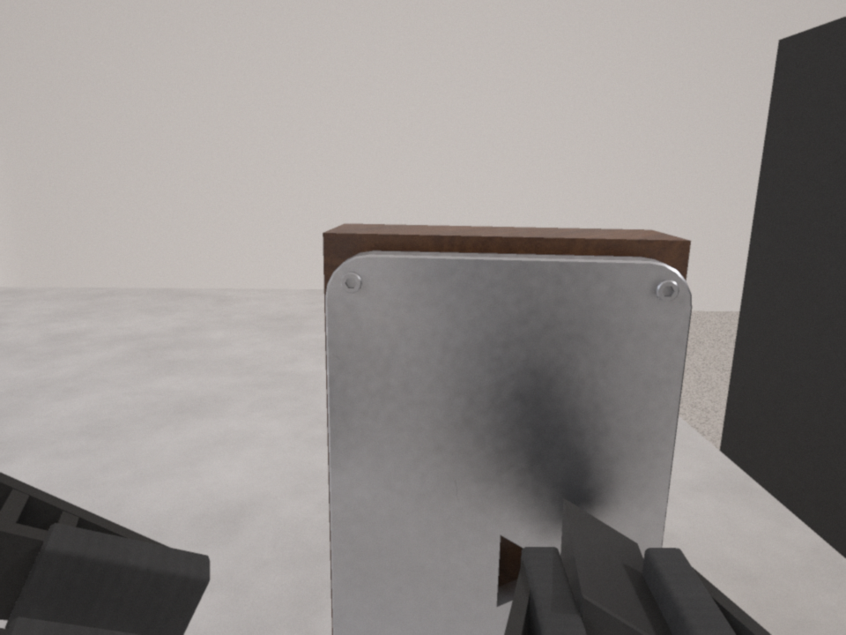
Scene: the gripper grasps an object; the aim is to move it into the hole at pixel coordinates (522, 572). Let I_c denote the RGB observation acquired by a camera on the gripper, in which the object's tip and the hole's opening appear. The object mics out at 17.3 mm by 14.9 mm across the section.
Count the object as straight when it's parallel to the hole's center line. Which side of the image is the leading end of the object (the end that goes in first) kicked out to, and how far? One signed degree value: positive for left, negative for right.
-4.2°
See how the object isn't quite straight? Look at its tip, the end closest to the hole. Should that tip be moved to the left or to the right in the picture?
Left
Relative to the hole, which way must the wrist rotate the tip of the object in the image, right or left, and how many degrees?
Left, 4.2 degrees
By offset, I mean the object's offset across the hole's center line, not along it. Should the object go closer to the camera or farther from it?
Farther
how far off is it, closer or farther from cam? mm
closer, 9 mm
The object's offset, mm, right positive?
15 mm
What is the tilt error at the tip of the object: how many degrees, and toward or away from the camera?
4.0° away from the camera
